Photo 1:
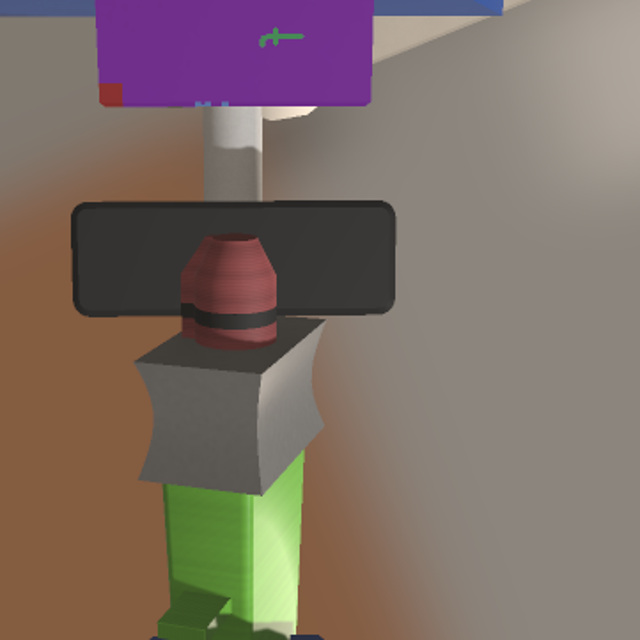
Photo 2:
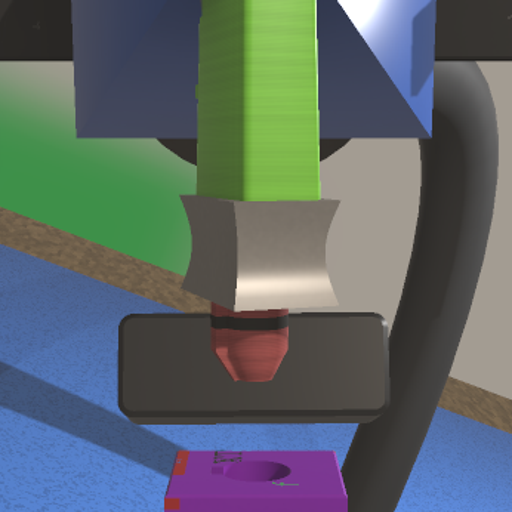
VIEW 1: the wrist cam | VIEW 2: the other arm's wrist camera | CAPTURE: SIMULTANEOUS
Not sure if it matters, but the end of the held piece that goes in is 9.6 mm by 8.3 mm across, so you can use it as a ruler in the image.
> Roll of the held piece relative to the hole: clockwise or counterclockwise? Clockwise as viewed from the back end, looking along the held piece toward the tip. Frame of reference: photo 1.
Counterclockwise
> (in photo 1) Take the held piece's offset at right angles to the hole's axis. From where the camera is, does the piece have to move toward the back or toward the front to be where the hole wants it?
front
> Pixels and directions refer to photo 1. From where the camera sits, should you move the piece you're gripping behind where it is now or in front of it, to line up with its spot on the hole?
In front
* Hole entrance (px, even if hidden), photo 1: (235, 97)
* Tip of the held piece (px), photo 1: (235, 237)
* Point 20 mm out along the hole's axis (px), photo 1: (236, 311)
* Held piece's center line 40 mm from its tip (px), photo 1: (238, 600)
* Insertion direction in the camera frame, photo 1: [0.00, -0.94, -0.34]
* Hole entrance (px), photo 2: (255, 470)
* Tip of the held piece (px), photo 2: (255, 378)
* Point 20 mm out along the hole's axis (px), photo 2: (255, 322)
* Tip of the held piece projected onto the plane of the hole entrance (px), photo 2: (255, 481)
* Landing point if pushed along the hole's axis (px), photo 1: (233, 94)
